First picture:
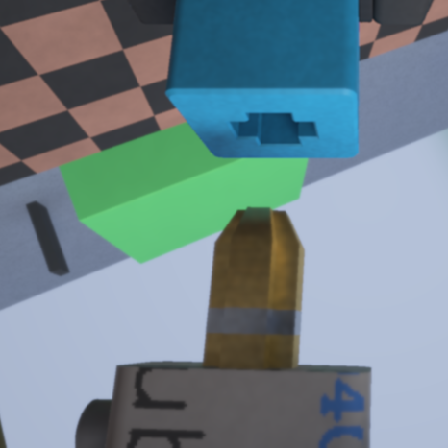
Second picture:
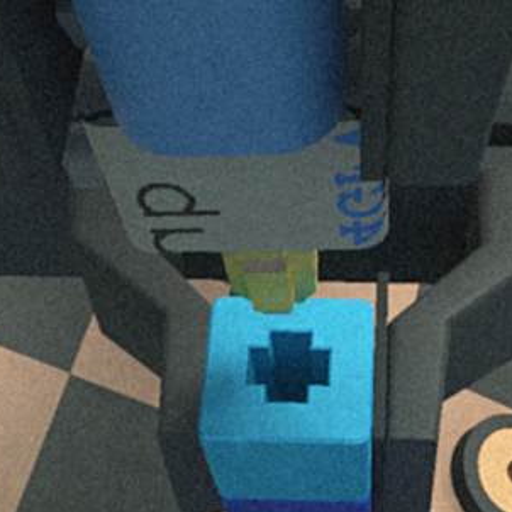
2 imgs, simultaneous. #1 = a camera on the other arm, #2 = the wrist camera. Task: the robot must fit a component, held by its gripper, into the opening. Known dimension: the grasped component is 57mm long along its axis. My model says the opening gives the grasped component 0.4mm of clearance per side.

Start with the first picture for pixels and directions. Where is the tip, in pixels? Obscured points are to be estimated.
(263, 212)
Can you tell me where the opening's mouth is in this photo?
(274, 130)
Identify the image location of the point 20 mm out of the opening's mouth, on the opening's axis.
(264, 321)
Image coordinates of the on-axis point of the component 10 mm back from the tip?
(255, 316)
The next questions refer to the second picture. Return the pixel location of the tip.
(279, 294)
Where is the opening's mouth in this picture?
(287, 365)
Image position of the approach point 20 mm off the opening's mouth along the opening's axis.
(269, 246)
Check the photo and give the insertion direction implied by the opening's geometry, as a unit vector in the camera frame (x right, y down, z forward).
[0.01, 0.43, 0.90]
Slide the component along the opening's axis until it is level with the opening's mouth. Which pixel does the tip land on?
(287, 347)
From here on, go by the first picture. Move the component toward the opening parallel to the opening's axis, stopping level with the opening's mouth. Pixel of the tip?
(268, 122)
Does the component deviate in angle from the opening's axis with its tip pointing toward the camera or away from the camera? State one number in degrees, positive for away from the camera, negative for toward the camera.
-2
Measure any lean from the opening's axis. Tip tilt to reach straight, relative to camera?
2° away from the camera.
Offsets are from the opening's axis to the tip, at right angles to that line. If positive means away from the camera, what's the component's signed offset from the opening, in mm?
-2.2 mm
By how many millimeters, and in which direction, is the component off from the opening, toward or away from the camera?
2.2 mm toward the camera
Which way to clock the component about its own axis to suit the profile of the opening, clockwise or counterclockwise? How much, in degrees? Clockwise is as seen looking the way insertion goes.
2° clockwise
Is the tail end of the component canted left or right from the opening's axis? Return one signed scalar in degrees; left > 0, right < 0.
+1
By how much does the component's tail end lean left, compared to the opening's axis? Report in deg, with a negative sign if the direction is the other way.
+1
